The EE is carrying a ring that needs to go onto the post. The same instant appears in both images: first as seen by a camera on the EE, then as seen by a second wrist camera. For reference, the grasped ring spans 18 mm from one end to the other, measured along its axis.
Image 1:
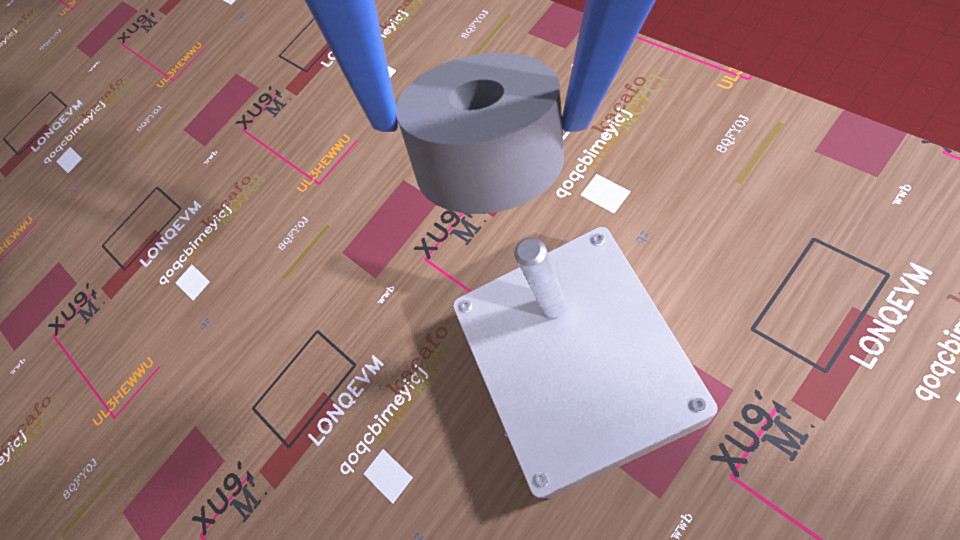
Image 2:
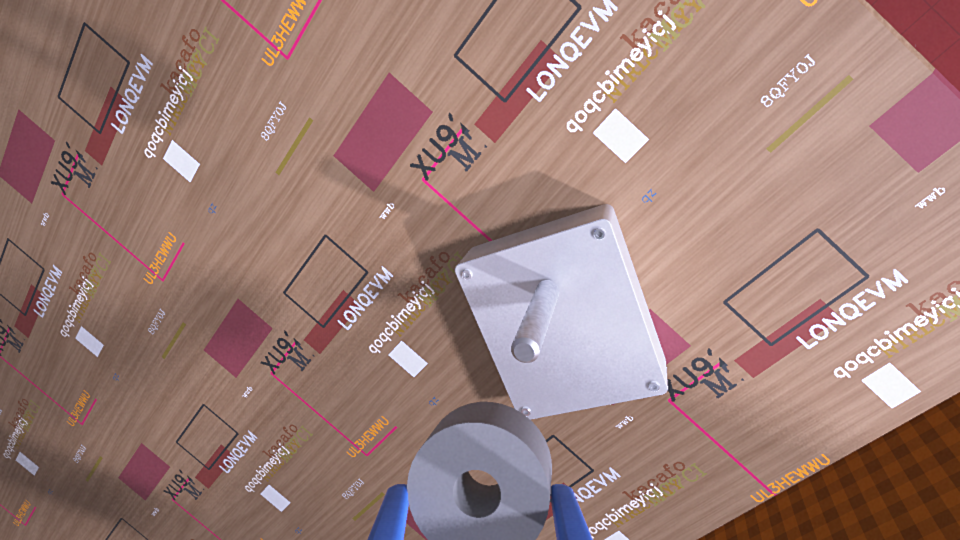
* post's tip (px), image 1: [529, 249]
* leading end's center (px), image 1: [489, 164]
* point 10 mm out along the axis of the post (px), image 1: [523, 236]
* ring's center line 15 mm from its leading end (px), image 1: [478, 105]
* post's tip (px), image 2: [524, 352]
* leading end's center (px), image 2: [487, 464]
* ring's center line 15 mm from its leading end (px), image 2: [478, 489]
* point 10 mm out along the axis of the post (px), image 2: [518, 367]
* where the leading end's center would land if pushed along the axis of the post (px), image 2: [525, 360]
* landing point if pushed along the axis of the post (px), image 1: [531, 258]
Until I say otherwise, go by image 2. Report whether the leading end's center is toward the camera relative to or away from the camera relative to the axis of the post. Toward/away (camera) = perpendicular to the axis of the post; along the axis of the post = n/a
away
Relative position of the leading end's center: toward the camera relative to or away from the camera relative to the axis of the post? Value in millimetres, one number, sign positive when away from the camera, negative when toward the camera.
+2.8
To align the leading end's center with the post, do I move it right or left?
left
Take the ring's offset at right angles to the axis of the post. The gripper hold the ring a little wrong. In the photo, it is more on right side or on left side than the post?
Right side
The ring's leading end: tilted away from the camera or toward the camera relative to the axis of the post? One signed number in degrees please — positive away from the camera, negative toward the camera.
+20
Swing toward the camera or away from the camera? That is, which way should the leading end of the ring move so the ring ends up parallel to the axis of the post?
toward
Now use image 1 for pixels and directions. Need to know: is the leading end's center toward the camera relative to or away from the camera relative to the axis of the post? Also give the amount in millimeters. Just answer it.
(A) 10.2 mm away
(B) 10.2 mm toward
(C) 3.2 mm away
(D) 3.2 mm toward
D
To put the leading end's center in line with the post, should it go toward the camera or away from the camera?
away
